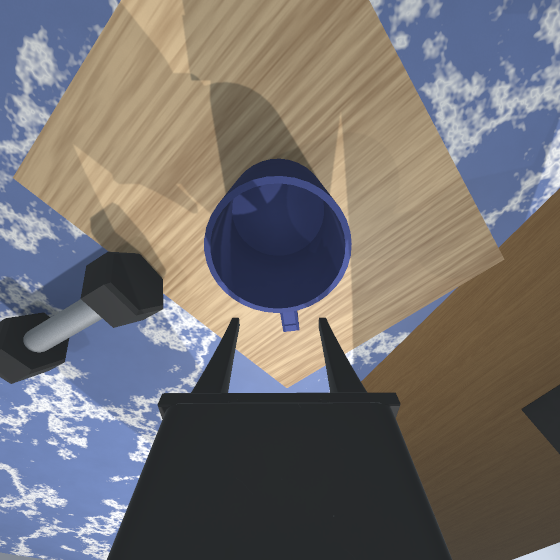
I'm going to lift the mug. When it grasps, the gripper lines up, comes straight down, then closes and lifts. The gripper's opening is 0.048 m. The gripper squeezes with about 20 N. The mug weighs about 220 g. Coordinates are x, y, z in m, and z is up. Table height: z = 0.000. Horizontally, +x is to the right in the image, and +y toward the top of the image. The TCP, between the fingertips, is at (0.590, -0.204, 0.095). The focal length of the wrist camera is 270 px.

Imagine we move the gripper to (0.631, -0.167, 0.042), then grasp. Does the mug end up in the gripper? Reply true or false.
true

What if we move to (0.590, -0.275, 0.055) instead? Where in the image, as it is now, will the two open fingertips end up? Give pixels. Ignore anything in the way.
(250, 358) and (306, 358)

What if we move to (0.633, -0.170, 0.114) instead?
(317, 291) and (416, 291)

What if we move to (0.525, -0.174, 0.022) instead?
(165, 234) and (226, 234)

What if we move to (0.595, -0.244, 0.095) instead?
(250, 368) and (321, 368)

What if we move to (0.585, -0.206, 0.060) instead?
(238, 293) and (305, 293)

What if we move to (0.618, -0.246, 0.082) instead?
(284, 356) and (351, 356)

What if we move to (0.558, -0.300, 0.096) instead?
(206, 421) and (268, 420)

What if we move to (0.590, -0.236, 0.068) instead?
(247, 333) and (310, 333)
